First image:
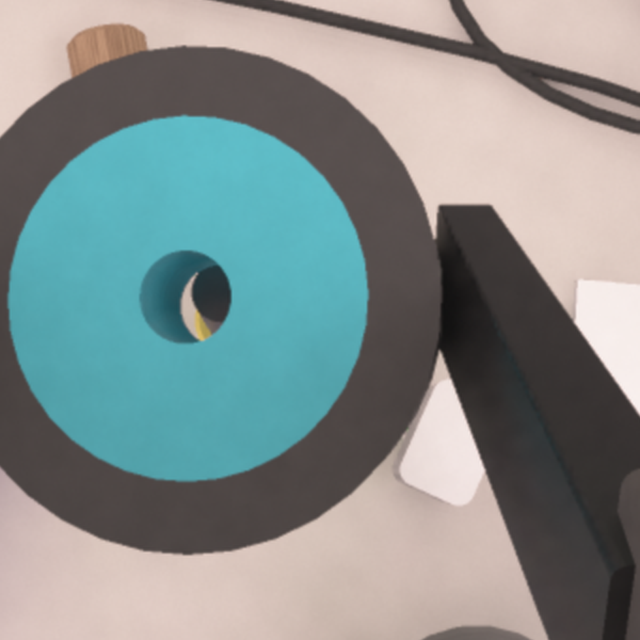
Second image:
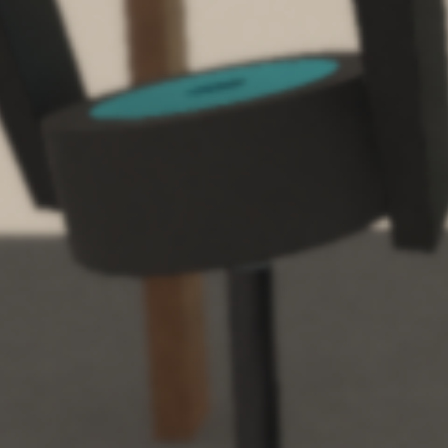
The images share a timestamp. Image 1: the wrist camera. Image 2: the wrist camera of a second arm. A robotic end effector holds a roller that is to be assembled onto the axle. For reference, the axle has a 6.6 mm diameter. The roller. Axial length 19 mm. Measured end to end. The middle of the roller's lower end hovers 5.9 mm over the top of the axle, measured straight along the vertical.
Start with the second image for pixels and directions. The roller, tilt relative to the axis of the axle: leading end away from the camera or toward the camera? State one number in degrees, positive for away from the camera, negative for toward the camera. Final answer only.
+1
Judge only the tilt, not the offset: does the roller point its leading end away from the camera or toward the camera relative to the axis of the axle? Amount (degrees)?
away, 1 deg
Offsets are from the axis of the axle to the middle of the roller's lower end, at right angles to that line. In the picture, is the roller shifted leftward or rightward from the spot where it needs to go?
It's shifted leftward.
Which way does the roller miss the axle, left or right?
left
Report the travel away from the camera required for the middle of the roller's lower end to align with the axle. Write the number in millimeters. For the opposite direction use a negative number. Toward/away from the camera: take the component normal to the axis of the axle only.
+2.1
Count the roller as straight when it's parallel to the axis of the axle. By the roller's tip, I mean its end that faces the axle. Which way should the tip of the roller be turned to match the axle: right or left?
Left
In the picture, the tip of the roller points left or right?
right
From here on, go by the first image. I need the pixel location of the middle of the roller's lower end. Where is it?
(221, 305)
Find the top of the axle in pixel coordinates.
(221, 291)
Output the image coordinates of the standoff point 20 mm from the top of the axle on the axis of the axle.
(211, 265)
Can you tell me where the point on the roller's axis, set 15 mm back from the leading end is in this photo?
(193, 298)
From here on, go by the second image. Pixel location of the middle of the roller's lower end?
(242, 225)
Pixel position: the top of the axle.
(248, 264)
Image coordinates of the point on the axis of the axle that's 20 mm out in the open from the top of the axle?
(241, 117)
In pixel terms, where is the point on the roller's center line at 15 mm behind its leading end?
(219, 115)
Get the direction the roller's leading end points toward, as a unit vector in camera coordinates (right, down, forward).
[0.18, 0.95, 0.27]
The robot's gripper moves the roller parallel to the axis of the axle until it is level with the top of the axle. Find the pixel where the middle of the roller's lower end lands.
(244, 268)
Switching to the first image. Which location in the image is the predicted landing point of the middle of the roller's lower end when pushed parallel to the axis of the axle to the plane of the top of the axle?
(224, 311)
